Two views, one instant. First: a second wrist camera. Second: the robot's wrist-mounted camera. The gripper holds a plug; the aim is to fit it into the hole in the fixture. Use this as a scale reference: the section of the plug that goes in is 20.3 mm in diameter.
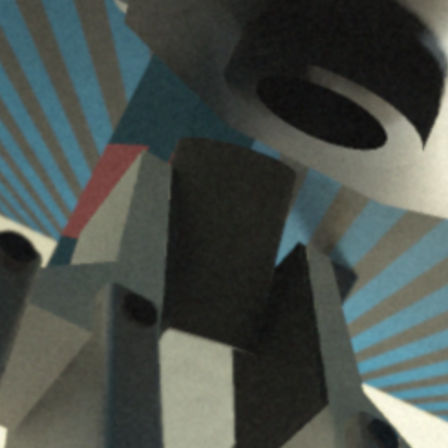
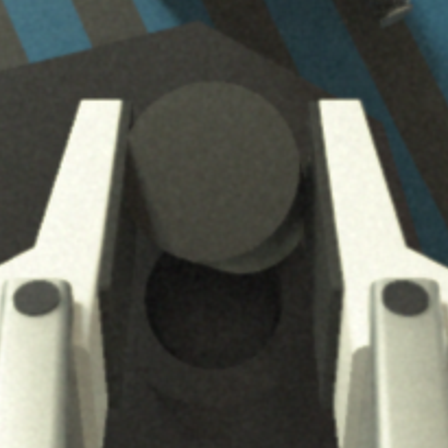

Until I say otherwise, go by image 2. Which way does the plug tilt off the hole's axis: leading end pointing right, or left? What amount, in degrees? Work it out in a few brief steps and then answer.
Leading end at (242, 205)
20 mm back along its center line: (219, 181)
If it were straight, that would be at (245, 181)
The difference has a component of 26.5 px left
At about 8.04 px/mm, that's 26.5 / 8.04 = 3.3 mm
Its back end leans asin(3.3 / 20) = 9° that way, so its leading end points right
=> 9° right
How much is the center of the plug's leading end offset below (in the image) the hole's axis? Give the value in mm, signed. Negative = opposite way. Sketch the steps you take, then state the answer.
Leading end at (242, 205), hole at (213, 298)
Gap along the axis ≈ 8.4 mm
Pushed straight in, it lands at (241, 213)
Its miss has a component of 85.2 px up in the image
Scale that way ≈ 6.72 px/mm
Offset = 85.2 / 6.72 = 12.7 mm
=> -12.7
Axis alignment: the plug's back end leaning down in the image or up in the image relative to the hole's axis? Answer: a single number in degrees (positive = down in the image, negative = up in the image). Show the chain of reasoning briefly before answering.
Leading end at (242, 205)
20 mm back along its center line: (219, 181)
If it were straight, that would be at (245, 181)
The difference has a component of 0.8 px up in the image
At about 7.93 px/mm, that's 0.8 / 7.93 = 0.1 mm
Its back end leans asin(0.1 / 20) = 0° that way
=> 0
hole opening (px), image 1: (320, 114)
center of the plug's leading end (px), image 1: (237, 159)
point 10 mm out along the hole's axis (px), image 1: (292, 175)
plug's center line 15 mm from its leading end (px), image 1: (209, 252)
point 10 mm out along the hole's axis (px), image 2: (213, 294)
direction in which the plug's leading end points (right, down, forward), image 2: [0.16, 0.21, 0.96]
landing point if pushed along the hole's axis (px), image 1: (259, 112)
